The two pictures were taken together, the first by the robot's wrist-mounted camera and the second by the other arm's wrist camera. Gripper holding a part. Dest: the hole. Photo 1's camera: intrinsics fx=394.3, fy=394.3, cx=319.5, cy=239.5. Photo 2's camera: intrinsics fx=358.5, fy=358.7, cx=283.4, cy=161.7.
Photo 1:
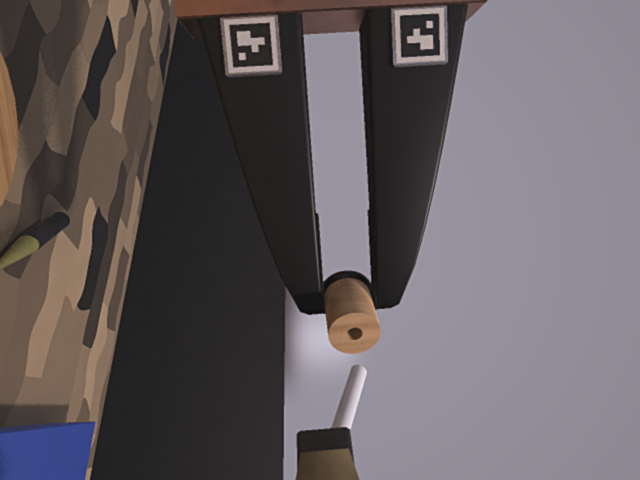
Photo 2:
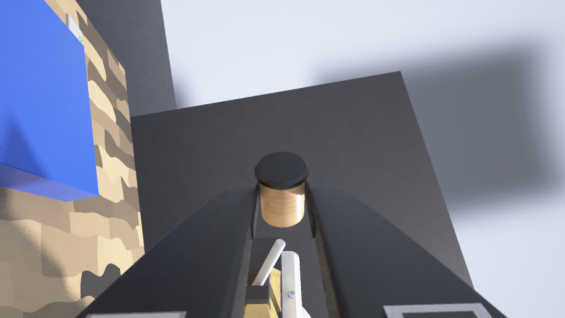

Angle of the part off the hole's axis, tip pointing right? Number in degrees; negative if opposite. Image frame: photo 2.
22
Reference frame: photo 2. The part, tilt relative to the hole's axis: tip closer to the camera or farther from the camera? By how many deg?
Farther, 1 degree
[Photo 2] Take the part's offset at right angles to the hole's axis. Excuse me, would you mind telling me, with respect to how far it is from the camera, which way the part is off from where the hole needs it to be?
Too near the camera
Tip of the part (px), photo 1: (359, 369)
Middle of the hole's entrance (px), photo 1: (354, 333)
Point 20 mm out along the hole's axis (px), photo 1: (364, 381)
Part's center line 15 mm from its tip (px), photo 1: (346, 411)
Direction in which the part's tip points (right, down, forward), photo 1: [0.31, -0.44, 0.84]
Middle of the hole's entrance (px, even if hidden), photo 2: (282, 211)
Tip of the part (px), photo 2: (280, 242)
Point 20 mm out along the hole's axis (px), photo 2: (283, 243)
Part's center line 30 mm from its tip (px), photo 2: (259, 281)
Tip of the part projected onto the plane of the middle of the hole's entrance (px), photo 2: (280, 214)
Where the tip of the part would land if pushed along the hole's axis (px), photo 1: (351, 330)
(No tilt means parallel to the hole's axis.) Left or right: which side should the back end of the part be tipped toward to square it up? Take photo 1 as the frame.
Right
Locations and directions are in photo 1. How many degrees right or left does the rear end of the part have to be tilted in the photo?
21° right.
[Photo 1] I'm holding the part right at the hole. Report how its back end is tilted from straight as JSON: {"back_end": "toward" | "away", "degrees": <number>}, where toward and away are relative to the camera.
{"back_end": "toward", "degrees": 5}
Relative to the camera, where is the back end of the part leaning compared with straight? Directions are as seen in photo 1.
Toward the camera
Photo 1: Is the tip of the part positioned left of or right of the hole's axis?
Left
